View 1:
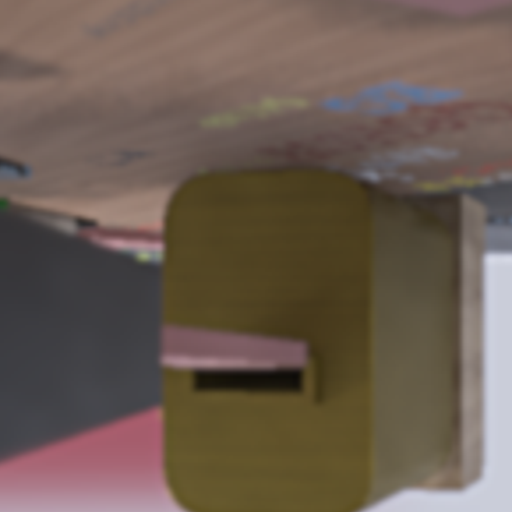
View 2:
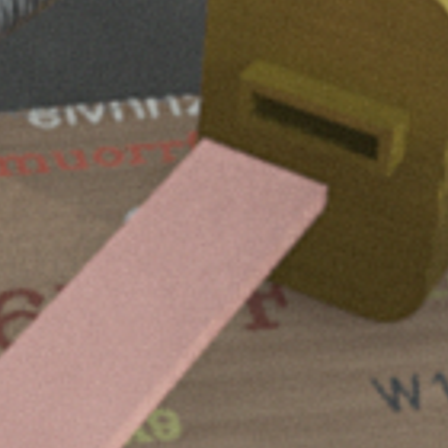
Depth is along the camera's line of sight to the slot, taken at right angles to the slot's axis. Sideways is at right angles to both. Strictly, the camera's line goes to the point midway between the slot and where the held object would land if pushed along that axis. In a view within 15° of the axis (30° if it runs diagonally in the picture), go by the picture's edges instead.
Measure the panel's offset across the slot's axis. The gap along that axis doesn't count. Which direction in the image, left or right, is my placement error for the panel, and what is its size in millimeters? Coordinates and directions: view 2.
Left, 0.9 mm

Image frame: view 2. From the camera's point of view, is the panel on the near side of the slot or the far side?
The far side.

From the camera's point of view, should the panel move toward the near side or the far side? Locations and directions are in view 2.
Toward the near side.

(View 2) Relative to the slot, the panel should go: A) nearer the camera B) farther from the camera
A

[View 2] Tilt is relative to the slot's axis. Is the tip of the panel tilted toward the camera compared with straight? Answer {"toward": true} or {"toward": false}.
{"toward": true}
